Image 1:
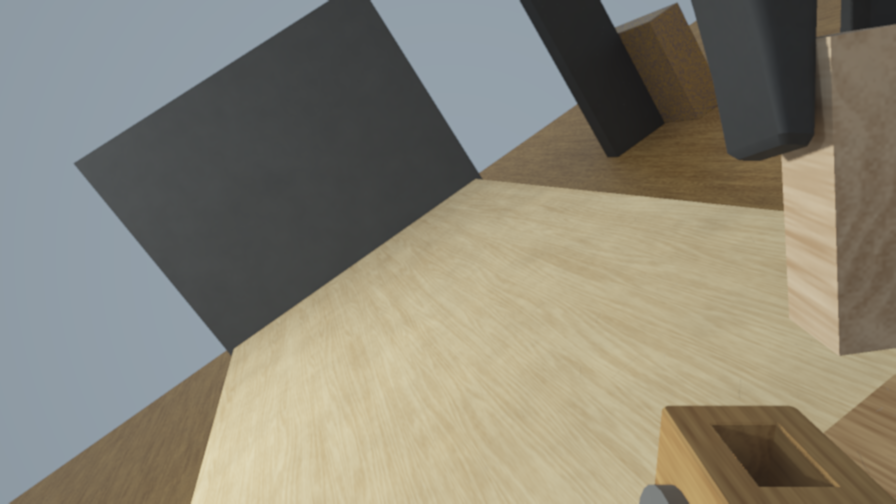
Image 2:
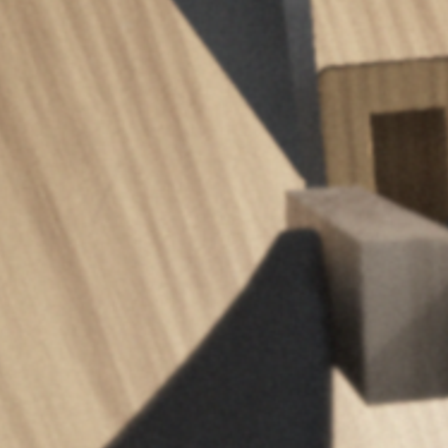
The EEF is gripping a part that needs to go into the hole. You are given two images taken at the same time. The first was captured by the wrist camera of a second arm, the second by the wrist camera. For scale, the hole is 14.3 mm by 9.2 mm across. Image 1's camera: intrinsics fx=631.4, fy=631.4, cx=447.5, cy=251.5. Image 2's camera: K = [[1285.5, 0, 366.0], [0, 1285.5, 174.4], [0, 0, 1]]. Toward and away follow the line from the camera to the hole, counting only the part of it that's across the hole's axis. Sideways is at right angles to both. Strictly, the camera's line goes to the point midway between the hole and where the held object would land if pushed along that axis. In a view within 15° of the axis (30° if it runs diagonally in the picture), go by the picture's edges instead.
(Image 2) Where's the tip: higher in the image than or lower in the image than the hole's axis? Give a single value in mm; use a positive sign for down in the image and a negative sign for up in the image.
7.1
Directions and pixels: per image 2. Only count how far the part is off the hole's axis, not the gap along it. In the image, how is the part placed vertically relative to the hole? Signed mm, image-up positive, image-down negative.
-7.1 mm
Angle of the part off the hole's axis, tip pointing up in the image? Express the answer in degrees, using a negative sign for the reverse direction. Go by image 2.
-0.3
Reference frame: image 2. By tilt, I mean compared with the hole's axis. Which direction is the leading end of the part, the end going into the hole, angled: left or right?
left
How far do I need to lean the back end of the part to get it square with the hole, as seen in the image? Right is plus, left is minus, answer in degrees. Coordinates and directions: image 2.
-10.1°
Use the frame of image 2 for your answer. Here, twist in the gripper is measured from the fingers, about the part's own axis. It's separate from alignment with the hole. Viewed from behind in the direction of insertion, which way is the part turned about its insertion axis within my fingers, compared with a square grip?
Clockwise
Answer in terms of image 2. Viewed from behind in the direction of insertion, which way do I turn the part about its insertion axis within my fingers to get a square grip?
Anticlockwise
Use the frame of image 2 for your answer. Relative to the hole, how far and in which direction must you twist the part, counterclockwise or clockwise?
Twist it 2.8° counterclockwise.
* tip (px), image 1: (843, 331)
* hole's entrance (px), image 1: (768, 451)
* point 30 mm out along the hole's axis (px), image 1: (801, 227)
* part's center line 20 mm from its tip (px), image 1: (839, 185)
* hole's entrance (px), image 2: (411, 169)
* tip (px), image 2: (323, 248)
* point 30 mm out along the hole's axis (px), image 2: (436, 200)
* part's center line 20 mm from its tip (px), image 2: (363, 280)
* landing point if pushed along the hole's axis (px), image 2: (322, 229)
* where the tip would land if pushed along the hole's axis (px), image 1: (827, 426)
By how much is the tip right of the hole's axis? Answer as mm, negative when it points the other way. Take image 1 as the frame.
6.2
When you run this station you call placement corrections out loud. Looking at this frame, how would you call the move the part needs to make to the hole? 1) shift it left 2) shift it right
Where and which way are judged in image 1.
1
